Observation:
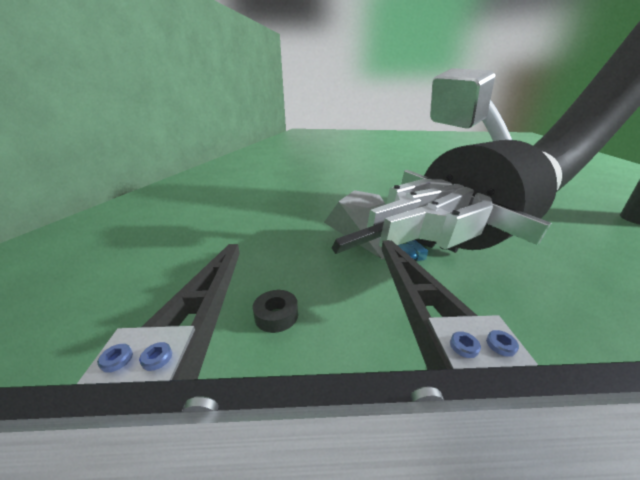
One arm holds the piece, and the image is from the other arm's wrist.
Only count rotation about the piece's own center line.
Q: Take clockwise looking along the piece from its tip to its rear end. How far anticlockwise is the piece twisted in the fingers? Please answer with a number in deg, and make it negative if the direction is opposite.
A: -22
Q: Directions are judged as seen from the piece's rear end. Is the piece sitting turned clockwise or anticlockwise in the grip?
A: anticlockwise
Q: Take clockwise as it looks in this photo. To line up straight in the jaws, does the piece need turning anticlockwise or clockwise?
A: anticlockwise
